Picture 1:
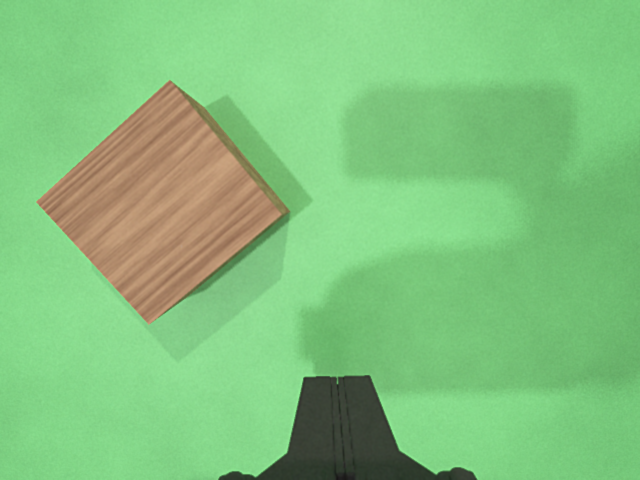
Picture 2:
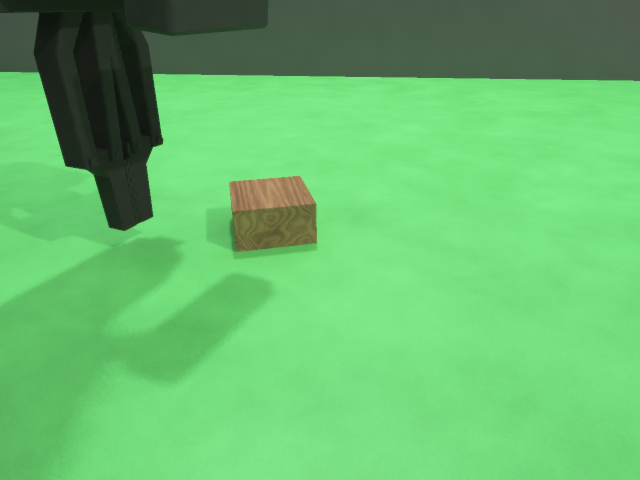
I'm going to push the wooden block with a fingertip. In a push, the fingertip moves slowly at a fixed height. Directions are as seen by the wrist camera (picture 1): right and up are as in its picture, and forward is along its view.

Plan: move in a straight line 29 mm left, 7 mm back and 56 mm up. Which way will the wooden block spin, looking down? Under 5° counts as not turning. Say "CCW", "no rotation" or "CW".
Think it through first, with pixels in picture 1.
The push goes from (337, 392) to (242, 220).
In picture 1, it goes mostly up.
The center of mass is at (178, 207).
The push's line passes right of the center of mass.
Pushing up, right of the center of mass, turns it counterclockwise.
Answer: CCW

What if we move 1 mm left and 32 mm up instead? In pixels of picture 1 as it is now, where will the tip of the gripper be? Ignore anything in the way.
(333, 294)
